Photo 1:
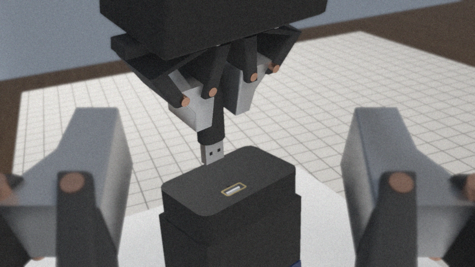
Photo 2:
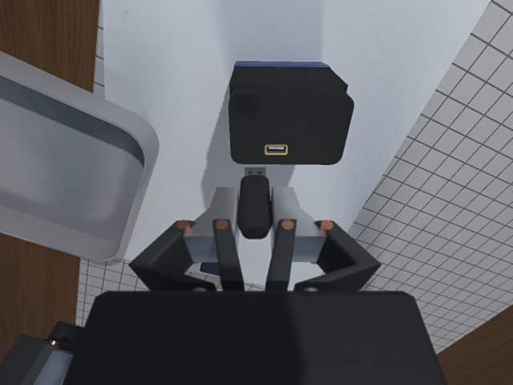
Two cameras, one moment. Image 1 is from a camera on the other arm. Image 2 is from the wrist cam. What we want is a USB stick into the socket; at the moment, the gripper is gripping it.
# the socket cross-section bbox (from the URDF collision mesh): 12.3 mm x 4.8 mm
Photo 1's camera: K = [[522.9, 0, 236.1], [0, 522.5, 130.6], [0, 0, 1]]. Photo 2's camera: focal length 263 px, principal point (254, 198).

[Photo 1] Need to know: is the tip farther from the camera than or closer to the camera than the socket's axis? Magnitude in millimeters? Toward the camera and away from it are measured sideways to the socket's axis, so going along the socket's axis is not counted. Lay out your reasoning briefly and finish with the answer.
Photo 1: tip at (212, 159), socket at (233, 189)
Photo 2: tip at (254, 170), socket at (276, 149)
Let g be the gap along the axis, d the offset away from photo 1's camera, and s the offset to the right in photo 1
s ≈ -10.4 mm
In photo 1 it looks 15.7 mm out along the axis: 0.84 g + 0.54 d + 0.01 s = 15.7
In photo 2 it looks 9.6 mm out along the axis: 0.46 g - 0.58 d + 0.67 s = 9.6
Solving: g = 24.6 mm, d = -9.0 mm
Answer: closer, 9.0 mm
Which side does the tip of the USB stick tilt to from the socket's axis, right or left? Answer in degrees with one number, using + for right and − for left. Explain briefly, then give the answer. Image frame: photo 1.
Tip at (212, 159)
10 mm back along its center line: (211, 143)
If it were straight, that would be at (211, 143)
The difference has a component of 0.0 px right
At about 1.95 px/mm, that's 0.0 / 1.95 = 0.0 mm
Its tail end leans asin(0.0 / 10) = 0° that way
Answer: 0
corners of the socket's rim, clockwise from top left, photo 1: (222, 191), (239, 183), (244, 186), (228, 195)
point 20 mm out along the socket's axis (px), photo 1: (232, 158)
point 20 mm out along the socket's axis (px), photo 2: (278, 165)
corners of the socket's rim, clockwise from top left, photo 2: (266, 146), (286, 146), (285, 153), (266, 153)
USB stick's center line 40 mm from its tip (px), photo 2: (254, 217)
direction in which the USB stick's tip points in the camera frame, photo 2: [0.00, -0.61, 0.79]
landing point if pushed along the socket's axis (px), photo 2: (254, 150)
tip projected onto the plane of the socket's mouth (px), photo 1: (215, 199)
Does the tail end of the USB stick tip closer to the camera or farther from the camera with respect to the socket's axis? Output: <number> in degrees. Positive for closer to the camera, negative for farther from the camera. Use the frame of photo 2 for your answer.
0
